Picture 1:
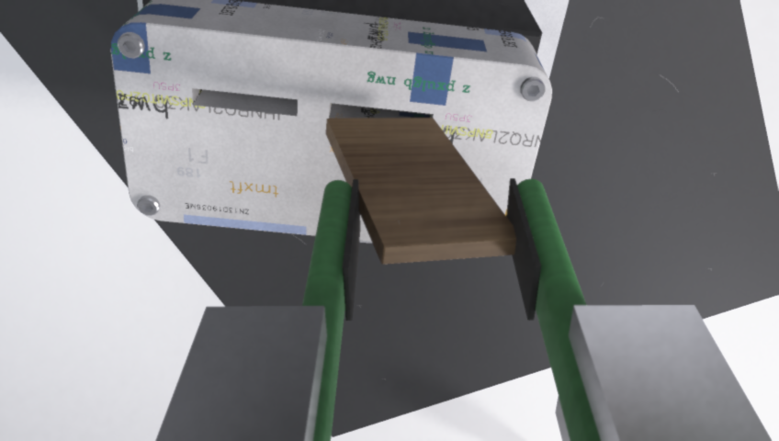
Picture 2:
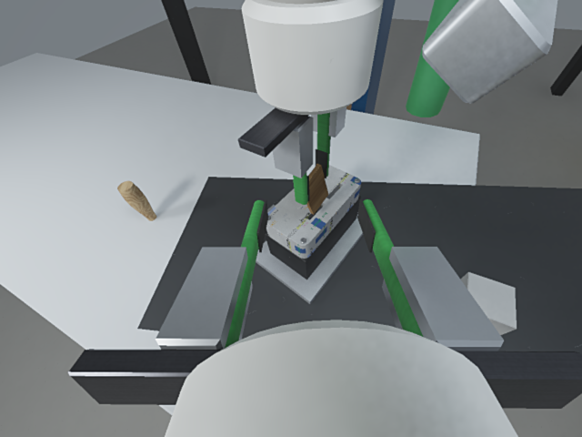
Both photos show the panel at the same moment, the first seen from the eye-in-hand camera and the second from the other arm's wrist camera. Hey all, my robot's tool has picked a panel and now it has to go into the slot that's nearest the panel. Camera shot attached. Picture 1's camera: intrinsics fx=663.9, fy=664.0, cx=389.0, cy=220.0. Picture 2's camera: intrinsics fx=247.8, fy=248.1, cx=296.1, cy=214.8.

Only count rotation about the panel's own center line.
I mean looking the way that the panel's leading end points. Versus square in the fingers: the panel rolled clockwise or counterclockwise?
Clockwise
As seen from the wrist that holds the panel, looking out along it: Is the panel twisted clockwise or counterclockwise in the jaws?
Clockwise
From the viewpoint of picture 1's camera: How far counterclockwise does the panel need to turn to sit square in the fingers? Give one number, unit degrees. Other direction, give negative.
8.3
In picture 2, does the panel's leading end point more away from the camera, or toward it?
Away
